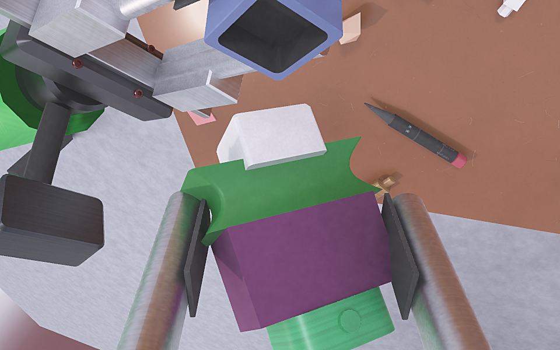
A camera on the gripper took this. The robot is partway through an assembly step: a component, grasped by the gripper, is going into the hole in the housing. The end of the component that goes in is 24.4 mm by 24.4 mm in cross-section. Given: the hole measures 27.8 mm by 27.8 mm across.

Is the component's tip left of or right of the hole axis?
left

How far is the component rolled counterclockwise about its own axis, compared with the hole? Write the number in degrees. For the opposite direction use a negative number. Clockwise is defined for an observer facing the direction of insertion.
21

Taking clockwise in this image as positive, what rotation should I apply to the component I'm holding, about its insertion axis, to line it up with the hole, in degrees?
+21°

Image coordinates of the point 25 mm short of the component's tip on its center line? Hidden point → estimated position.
(286, 203)

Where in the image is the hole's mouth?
(272, 38)

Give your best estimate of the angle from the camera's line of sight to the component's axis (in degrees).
69

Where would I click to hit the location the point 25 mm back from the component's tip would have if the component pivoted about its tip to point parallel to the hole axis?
(256, 203)

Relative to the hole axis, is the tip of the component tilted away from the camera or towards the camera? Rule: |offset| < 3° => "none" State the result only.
towards

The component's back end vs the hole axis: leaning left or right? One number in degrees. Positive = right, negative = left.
20

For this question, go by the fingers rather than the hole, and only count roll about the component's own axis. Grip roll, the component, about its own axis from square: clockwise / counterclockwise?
clockwise

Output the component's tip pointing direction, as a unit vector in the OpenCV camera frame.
[-0.31, -0.92, 0.26]

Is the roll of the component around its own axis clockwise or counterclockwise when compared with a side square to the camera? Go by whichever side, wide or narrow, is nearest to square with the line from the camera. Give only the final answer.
clockwise

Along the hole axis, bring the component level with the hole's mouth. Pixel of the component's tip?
(265, 42)

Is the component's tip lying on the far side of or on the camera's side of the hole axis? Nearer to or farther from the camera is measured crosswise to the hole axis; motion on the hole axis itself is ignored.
far side

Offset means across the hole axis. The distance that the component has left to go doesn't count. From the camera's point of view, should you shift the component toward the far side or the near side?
The near side

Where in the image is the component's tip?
(260, 126)
